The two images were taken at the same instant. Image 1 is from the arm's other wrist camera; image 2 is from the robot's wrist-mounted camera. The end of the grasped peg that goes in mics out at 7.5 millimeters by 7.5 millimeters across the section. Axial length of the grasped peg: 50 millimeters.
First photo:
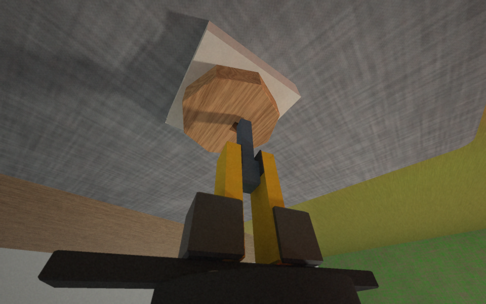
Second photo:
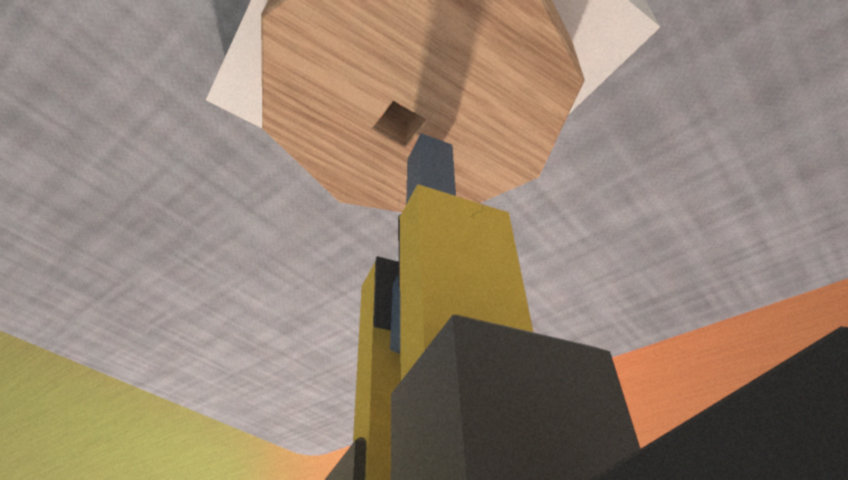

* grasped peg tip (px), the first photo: [243, 124]
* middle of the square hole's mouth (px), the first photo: [237, 128]
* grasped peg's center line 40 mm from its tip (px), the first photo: [245, 171]
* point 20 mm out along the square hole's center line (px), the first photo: [238, 148]
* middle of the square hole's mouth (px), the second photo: [399, 124]
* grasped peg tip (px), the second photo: [429, 151]
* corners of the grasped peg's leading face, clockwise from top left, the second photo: [420, 132], [452, 144], [438, 169], [407, 159]
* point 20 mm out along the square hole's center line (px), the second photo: [393, 186]
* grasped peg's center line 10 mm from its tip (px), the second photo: [430, 180]
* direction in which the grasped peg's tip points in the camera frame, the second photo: [-0.01, -0.71, 0.71]
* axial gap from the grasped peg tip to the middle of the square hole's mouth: 3.4 mm
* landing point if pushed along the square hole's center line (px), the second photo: [429, 142]
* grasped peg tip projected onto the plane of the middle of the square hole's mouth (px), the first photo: [243, 120]
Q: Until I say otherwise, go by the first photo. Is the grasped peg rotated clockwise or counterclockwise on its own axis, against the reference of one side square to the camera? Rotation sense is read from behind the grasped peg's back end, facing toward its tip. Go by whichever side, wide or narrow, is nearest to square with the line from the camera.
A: clockwise
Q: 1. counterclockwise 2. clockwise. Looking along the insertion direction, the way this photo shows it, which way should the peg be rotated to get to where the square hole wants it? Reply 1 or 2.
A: 2
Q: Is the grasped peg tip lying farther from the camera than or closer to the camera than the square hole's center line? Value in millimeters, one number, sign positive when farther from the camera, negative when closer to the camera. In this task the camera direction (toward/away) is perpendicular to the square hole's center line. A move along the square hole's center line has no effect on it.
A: -6.4
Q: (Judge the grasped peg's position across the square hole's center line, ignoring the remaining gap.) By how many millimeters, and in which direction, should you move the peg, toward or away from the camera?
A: 6.4 mm away from the camera
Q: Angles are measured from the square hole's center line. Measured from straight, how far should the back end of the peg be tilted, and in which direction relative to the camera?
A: 1.7°, away from the camera
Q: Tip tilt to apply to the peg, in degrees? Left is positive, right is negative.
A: +2.0°
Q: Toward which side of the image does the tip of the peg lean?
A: Right
